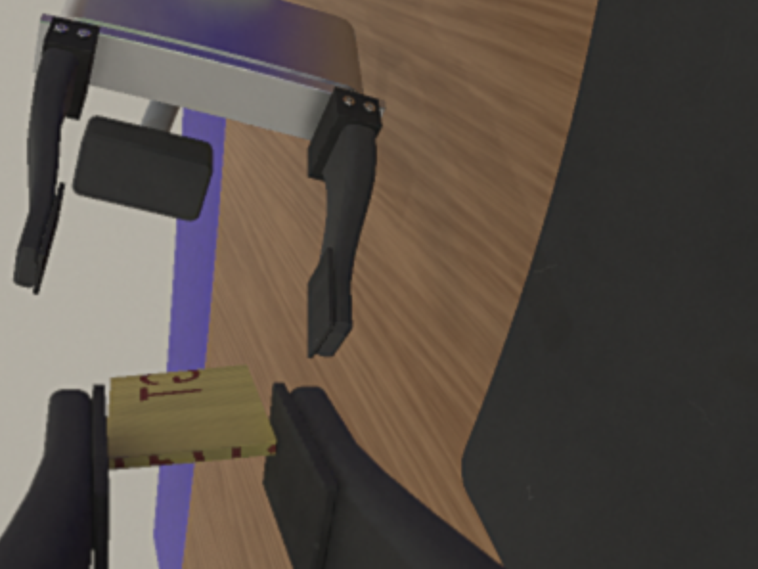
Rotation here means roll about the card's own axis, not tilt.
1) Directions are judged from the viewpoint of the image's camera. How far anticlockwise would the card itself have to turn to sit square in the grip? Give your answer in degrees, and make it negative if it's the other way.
-6
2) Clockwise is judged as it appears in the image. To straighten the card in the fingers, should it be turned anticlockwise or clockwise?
Clockwise
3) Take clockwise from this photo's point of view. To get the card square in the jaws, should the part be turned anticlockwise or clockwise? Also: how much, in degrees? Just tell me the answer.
Clockwise, 6°
